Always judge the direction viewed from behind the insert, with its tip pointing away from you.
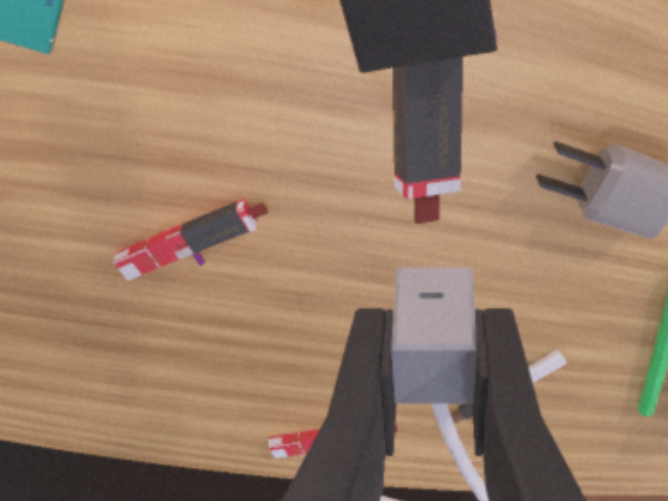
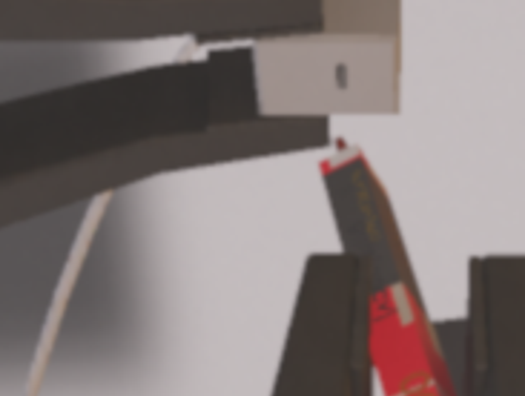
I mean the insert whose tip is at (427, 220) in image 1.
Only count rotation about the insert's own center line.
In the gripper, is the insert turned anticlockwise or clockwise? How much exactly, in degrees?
23 degrees anticlockwise
